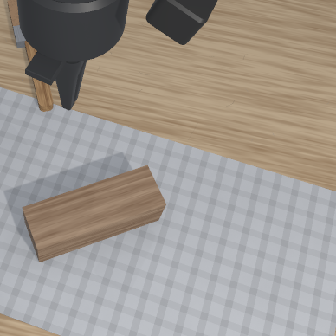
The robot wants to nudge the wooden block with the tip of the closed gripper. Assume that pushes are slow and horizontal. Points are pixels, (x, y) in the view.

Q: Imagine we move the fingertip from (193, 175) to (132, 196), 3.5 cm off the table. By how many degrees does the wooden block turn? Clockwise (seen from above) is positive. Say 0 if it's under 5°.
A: 0
